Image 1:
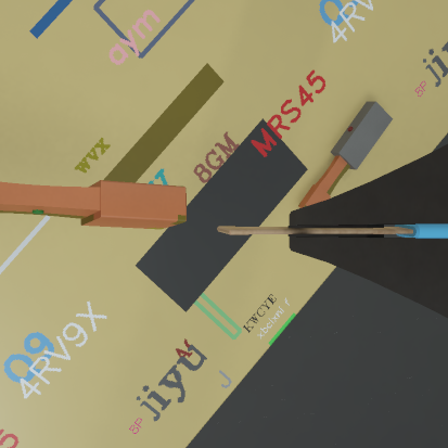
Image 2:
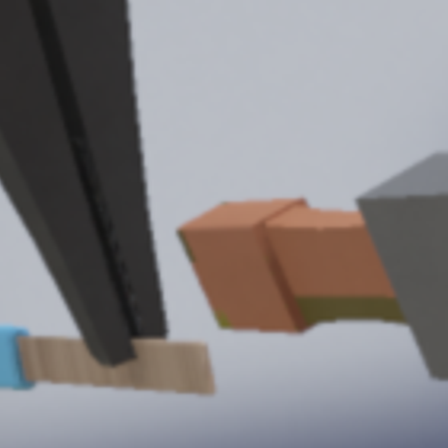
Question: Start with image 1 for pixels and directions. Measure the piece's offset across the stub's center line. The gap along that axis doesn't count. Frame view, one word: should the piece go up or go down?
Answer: down

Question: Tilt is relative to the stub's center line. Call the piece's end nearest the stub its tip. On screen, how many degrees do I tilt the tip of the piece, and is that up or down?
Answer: 3°, up

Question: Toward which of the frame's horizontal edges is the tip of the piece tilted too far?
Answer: Toward the bottom edge

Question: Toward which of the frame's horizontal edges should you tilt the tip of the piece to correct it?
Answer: Toward the top edge

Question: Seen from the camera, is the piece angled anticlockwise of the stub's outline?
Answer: Yes

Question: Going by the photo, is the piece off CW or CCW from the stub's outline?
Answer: It's off 15° CCW.

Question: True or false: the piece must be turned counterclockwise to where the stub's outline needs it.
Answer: False

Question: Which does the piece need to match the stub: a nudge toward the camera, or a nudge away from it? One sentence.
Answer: It needs a nudge away from the camera.

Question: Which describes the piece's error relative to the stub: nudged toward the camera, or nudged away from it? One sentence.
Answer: It's nudged toward the camera.
